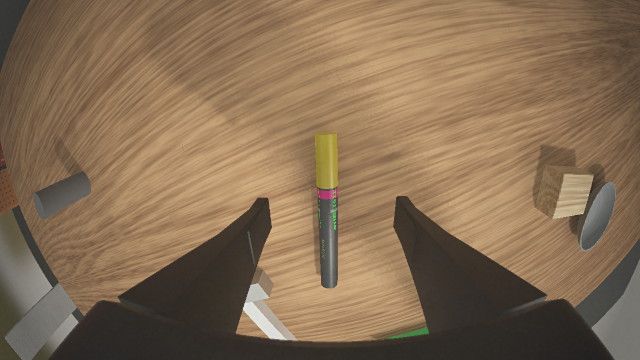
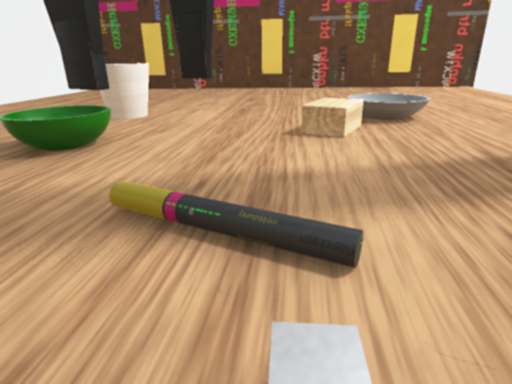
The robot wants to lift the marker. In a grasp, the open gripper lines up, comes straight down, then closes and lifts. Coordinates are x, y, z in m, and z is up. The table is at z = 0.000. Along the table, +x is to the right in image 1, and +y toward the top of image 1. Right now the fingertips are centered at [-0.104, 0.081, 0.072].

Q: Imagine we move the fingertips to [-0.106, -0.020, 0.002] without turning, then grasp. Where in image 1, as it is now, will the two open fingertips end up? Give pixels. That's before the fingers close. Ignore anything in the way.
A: [294, 274] and [361, 274]

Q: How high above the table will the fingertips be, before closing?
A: 0.002 m

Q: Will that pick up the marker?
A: Yes
